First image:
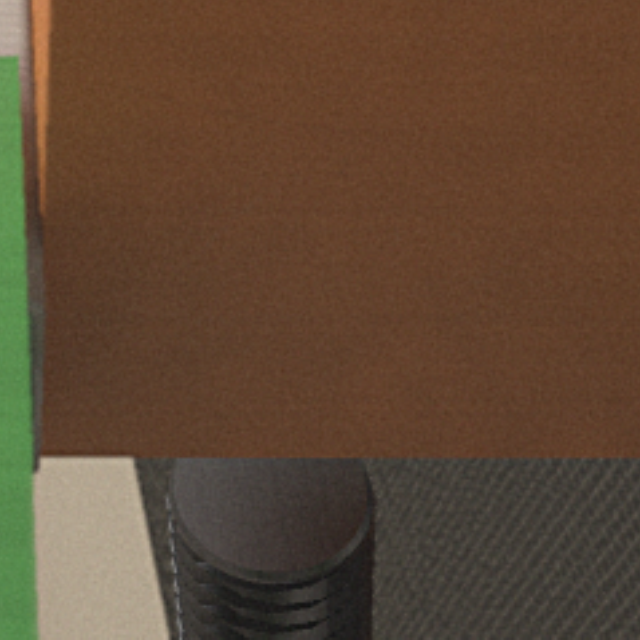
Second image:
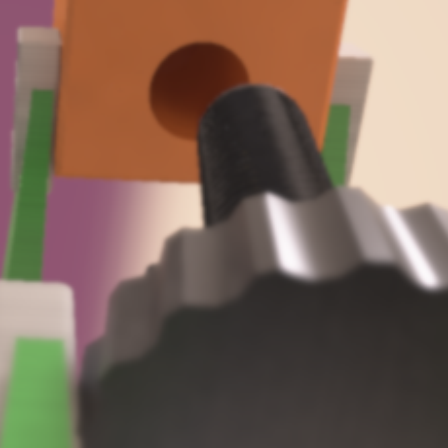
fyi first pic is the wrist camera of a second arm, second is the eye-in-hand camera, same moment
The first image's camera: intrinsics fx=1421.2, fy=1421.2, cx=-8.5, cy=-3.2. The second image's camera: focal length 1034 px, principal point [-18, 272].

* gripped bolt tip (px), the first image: [269, 487]
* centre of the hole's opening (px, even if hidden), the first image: [367, 257]
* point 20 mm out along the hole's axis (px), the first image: [333, 413]
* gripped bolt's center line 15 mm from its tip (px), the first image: [272, 582]
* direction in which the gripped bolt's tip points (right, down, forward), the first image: [-0.13, -0.83, -0.55]
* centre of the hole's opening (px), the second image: [199, 92]
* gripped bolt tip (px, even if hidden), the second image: [251, 134]
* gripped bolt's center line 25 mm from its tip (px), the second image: [261, 180]
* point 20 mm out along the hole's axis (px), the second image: [215, 116]
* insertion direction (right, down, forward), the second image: [0.04, -0.40, 0.92]
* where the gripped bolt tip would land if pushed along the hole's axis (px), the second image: [221, 94]
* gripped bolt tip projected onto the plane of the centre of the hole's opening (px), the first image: [311, 259]
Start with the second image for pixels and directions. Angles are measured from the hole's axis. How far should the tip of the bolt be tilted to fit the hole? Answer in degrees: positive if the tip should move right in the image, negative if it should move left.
-7°
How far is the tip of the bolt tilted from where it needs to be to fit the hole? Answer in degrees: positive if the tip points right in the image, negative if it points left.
+7°
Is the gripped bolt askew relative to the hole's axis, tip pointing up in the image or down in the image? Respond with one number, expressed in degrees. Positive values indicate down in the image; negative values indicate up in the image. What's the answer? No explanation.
-2
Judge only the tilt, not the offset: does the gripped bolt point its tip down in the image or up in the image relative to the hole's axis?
up
